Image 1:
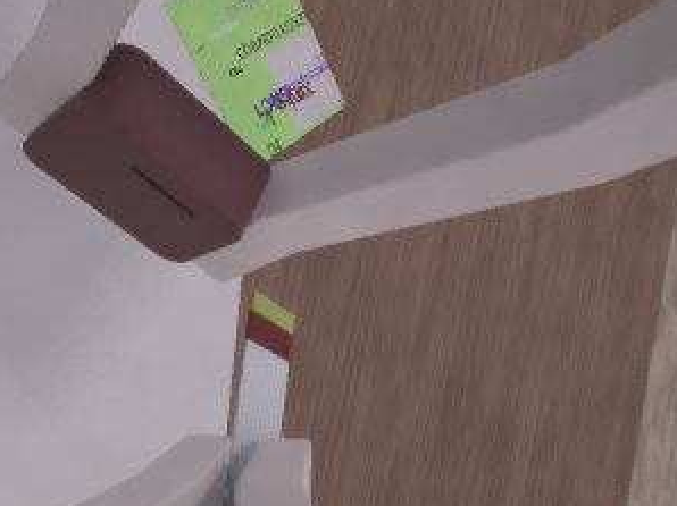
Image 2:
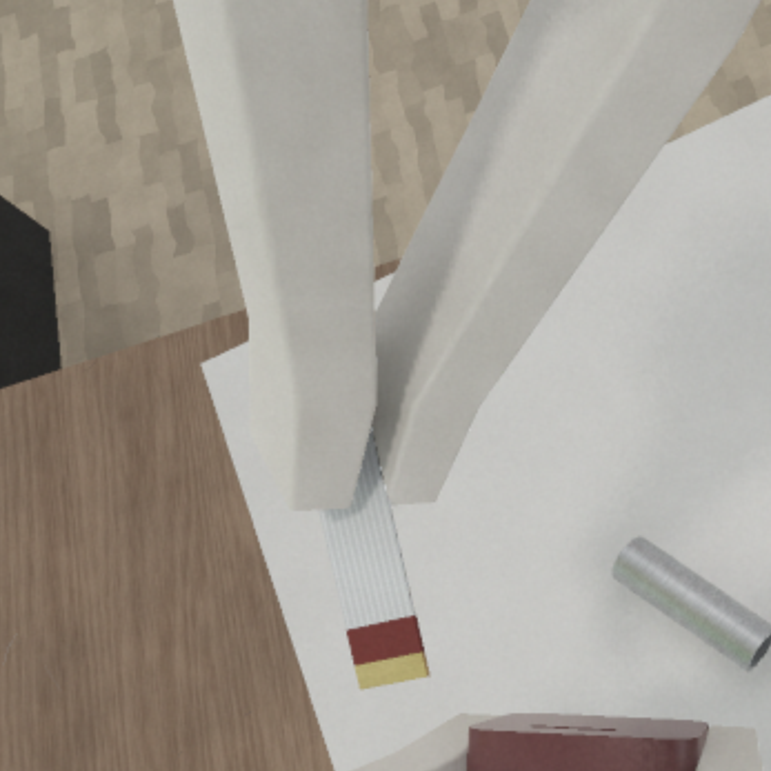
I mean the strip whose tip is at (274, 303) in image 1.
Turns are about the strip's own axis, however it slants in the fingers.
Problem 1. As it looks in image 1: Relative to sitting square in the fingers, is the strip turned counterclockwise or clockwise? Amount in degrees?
counterclockwise, 28°
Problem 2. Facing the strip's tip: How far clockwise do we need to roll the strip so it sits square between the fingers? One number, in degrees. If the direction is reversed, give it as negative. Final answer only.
-28
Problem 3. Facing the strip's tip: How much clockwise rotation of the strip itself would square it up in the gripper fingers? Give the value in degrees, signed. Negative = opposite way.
-28
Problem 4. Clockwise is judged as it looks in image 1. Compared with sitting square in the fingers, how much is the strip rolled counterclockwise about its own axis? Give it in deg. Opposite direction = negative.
28
